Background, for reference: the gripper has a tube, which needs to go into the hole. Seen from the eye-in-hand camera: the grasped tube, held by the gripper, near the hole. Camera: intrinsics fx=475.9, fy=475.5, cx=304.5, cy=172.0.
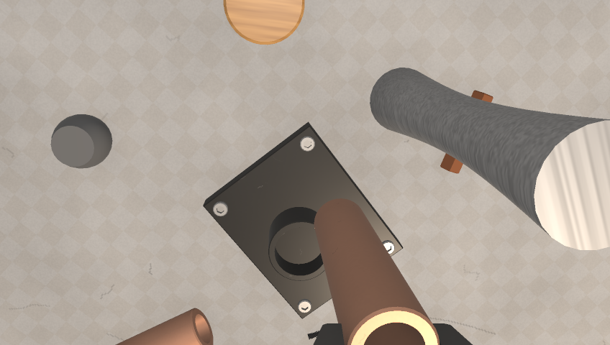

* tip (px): (339, 223)
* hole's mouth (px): (300, 251)
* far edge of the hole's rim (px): (306, 274)
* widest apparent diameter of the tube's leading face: 52 px
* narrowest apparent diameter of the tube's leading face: 49 px
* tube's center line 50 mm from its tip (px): (362, 276)
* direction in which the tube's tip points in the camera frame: [-0.06, -0.21, 0.98]
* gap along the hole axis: 2.5 mm
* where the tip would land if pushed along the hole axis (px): (338, 221)

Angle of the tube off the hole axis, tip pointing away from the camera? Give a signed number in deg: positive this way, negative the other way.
3

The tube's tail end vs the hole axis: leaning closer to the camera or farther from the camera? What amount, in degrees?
closer, 3 degrees

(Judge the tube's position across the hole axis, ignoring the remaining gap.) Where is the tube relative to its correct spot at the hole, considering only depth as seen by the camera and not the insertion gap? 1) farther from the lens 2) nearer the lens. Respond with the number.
2

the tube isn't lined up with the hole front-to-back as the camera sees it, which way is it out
forward, toward the camera
